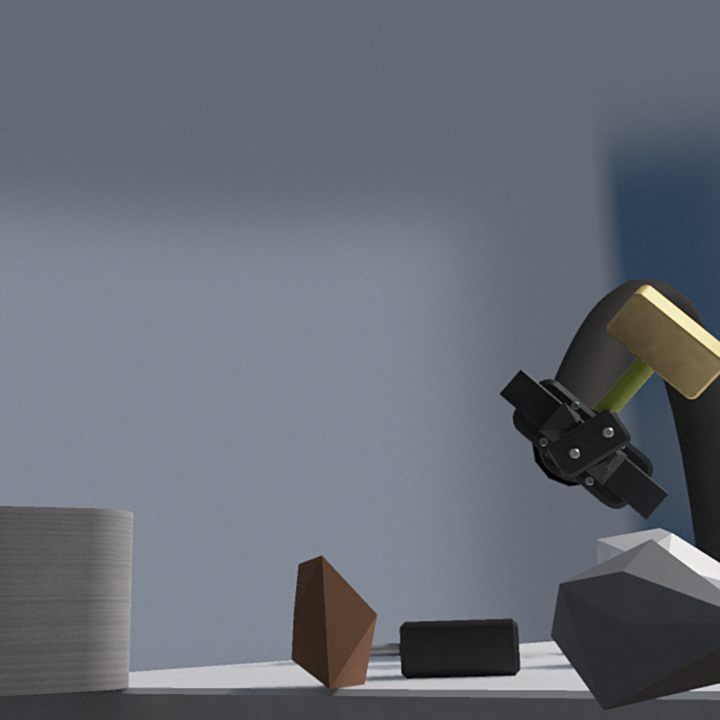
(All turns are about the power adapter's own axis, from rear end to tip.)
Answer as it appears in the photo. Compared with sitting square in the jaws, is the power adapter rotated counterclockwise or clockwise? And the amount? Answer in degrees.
16 deg clockwise
